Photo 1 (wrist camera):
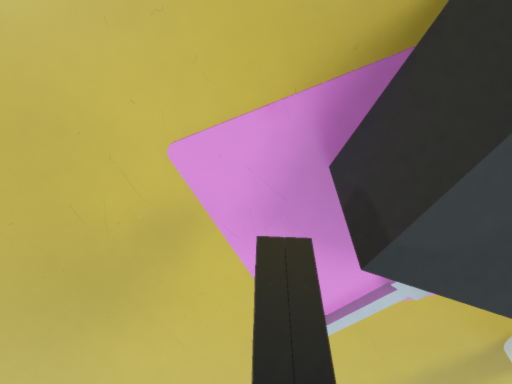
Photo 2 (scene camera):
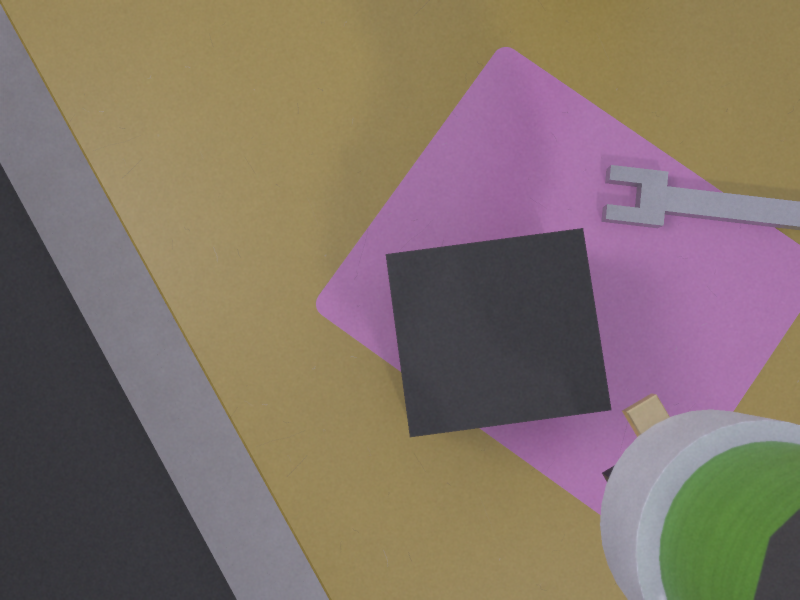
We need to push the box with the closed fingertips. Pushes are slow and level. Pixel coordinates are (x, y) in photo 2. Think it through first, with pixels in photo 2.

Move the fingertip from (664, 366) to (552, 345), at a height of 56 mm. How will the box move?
Center of mass: (488, 333)
Looking along the push, its line passes 1 mm left of the center of mass.
That leaves almost no lever to turn it.
Answer: It slides along with almost no turn.
